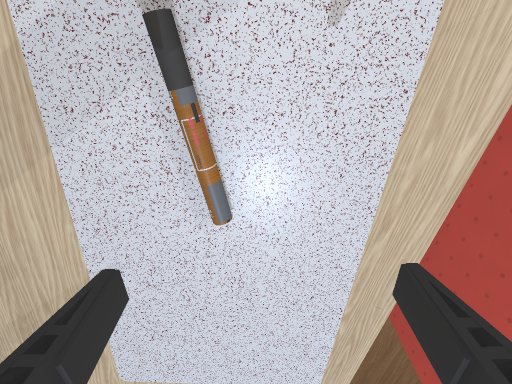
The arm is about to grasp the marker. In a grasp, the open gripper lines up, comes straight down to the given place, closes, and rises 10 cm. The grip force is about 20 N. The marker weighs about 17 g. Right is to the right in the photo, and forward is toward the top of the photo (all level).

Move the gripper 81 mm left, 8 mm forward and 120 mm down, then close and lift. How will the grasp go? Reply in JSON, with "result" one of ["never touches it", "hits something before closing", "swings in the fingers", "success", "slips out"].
{"result": "hits something before closing"}

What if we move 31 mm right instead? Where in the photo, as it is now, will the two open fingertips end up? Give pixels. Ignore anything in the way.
(228, 284) and (500, 278)

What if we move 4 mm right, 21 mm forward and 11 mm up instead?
(101, 256) and (459, 249)
